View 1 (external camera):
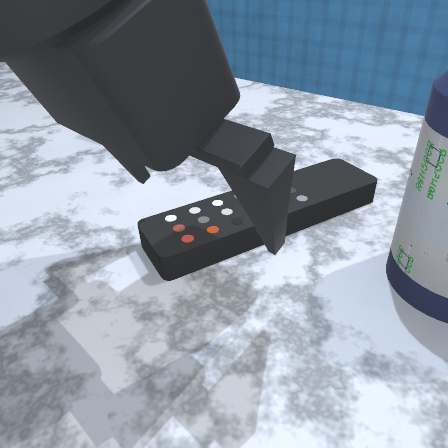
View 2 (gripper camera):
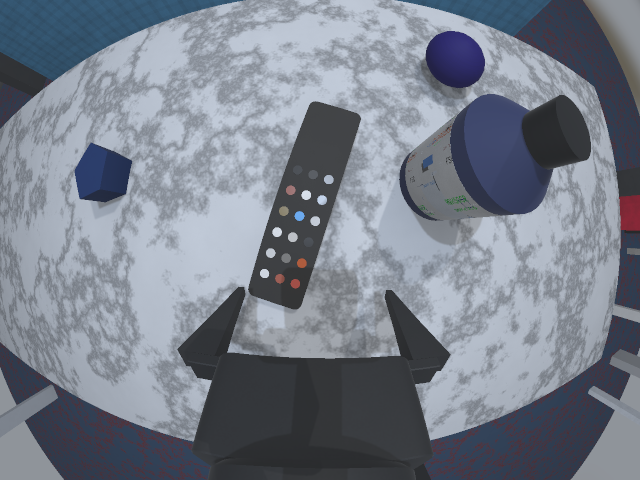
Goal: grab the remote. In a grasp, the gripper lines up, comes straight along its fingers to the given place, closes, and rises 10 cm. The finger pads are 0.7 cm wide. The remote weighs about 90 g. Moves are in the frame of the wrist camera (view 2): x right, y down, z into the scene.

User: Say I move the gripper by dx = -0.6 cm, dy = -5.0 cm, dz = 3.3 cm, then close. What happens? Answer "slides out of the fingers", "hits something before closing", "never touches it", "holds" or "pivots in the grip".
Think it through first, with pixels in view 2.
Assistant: Open fingertips: [249, 216] and [367, 219]
Their height above the table: 0.9 cm
Way in: clear.
The fingers overlap it by 1.1 cm from their tips.
Width at the pads: 4.5 cm
Once gripped, the pads press on it about 15° from head-on.
Weight: about 90 g
Center of mass: [305, 201]
The pads can hold that.
Answer: holds
